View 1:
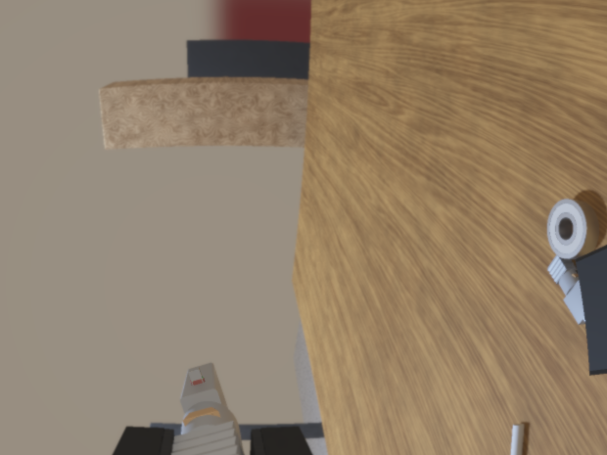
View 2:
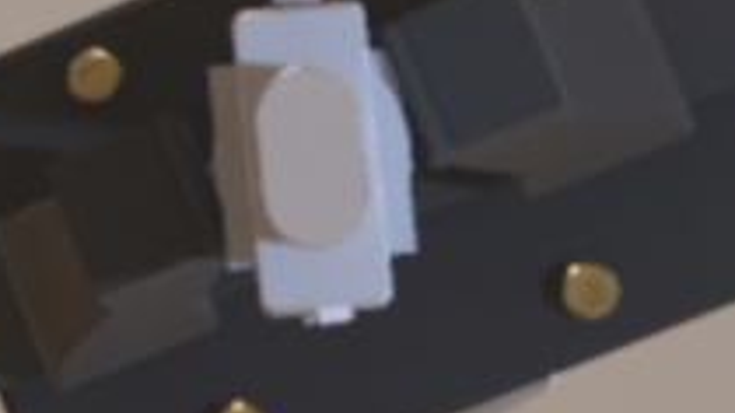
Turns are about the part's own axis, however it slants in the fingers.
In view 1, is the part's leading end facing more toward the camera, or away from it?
Away

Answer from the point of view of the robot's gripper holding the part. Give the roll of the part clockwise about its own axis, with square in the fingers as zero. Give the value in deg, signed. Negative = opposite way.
-17

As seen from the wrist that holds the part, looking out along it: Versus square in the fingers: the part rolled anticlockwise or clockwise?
Anticlockwise

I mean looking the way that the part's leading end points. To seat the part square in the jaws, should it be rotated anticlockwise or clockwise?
Clockwise
